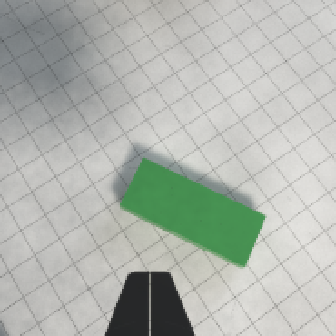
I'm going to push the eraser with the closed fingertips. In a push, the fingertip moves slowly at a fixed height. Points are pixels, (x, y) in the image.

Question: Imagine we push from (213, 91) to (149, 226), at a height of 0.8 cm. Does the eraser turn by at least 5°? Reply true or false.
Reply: true
